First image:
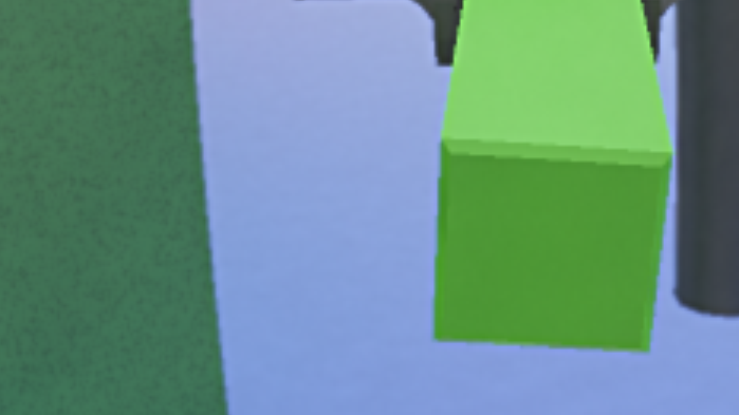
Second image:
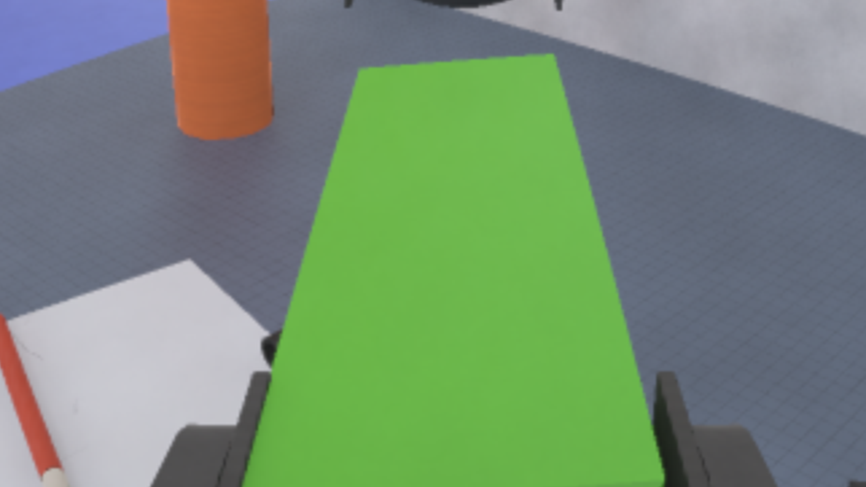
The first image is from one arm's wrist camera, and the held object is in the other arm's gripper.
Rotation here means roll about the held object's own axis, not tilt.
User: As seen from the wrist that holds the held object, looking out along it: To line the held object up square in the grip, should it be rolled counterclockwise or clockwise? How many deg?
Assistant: 4° clockwise
